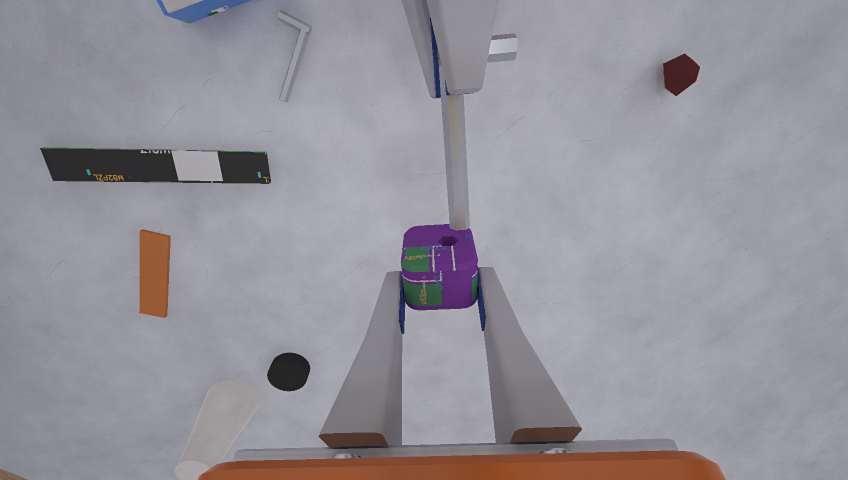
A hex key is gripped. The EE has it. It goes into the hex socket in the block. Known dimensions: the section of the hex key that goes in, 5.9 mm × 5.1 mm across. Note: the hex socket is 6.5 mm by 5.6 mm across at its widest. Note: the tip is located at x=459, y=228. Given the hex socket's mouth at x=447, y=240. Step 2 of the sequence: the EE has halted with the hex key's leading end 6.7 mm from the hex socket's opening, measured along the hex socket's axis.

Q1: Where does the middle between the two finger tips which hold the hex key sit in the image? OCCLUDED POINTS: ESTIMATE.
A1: x=454, y=95

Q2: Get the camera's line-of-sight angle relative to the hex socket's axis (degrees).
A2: 57.4°

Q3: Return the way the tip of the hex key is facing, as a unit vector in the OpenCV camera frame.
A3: [0.09, 0.94, 0.32]

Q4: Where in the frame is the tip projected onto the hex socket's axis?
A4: x=447, y=222

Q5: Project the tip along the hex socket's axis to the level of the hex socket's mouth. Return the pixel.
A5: x=460, y=247

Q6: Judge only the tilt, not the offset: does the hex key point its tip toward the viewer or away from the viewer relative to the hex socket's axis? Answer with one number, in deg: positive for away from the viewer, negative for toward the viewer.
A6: -12.4

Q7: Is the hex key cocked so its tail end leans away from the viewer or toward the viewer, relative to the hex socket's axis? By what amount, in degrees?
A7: Away, 12.4°

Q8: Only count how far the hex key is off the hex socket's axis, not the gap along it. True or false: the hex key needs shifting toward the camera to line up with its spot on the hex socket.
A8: False

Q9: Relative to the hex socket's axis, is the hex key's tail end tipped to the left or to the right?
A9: Left

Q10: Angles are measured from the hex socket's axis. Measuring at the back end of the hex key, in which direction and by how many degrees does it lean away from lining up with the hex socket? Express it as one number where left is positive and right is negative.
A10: +2.2°
